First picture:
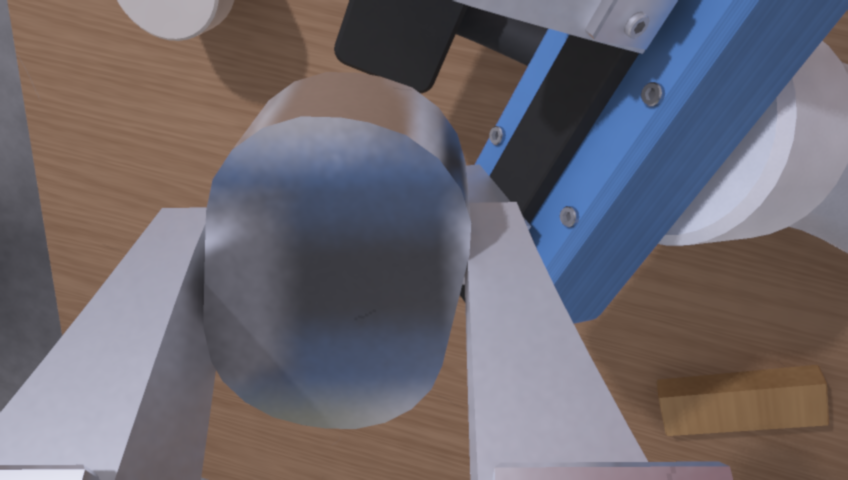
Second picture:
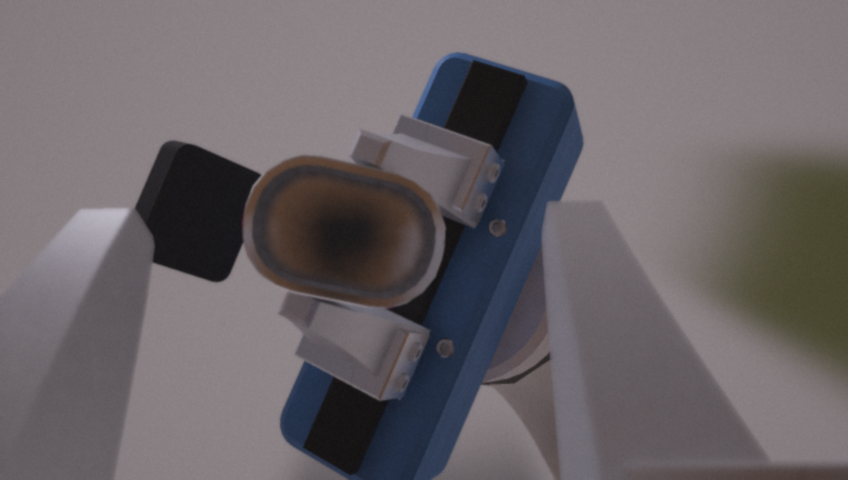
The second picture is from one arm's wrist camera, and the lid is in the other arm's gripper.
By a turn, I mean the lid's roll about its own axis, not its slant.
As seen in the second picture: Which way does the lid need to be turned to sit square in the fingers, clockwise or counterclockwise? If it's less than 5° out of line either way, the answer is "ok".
clockwise
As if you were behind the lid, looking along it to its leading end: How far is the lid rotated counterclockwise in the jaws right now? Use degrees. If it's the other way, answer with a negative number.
-12
